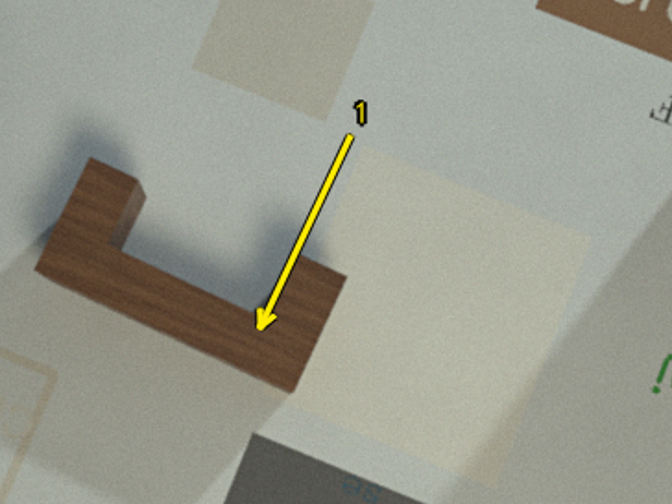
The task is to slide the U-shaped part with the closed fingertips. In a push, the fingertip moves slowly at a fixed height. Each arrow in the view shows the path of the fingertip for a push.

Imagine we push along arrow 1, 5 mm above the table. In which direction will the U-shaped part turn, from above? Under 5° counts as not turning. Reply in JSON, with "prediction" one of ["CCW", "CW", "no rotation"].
{"prediction": "CW"}
